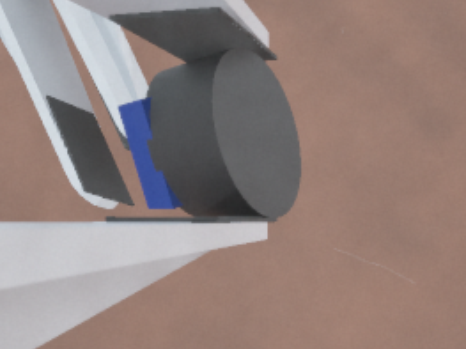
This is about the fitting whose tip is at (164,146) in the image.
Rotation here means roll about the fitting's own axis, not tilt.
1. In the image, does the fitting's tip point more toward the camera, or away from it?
away
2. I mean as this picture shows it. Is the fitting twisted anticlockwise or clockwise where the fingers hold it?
anticlockwise
